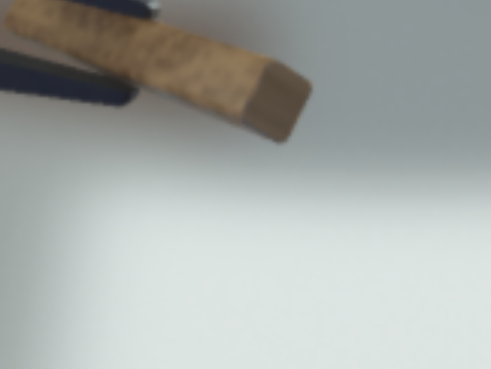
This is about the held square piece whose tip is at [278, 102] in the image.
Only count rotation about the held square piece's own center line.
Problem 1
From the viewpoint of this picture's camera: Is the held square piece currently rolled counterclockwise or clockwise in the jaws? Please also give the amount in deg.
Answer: clockwise, 18 degrees
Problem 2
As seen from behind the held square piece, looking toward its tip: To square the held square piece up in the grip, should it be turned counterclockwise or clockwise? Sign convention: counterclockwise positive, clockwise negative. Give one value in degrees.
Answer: -18
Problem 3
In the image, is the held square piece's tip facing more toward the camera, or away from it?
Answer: toward
